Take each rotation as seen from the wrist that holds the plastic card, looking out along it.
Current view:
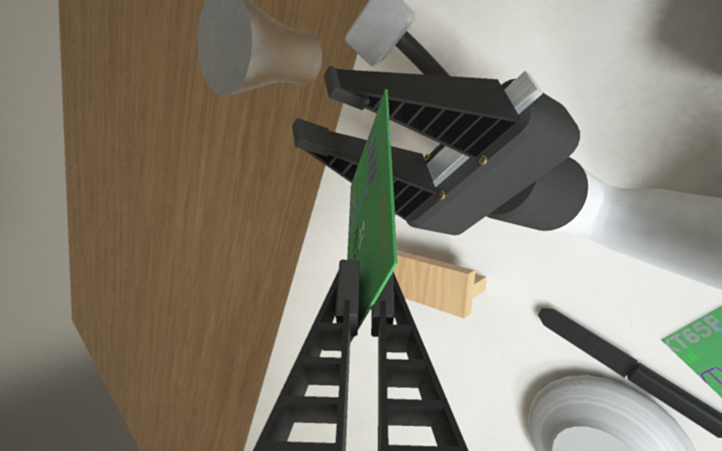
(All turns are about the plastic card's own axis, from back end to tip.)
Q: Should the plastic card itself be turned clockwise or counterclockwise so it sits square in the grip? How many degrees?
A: 16° counterclockwise

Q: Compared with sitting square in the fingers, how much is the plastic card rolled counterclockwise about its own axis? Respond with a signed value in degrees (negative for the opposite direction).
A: -16

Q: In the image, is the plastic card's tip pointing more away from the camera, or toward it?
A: Away
